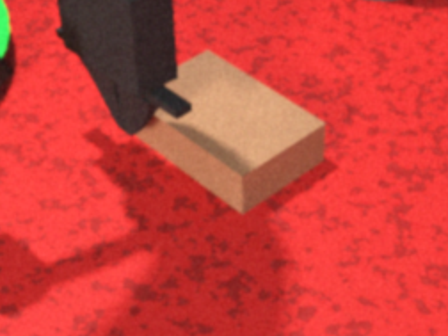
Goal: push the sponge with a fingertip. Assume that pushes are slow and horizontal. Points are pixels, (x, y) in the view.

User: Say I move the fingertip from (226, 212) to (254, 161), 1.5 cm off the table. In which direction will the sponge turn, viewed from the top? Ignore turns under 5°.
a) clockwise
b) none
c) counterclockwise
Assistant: c

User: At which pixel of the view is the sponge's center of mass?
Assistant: (224, 127)

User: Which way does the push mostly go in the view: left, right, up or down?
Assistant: up
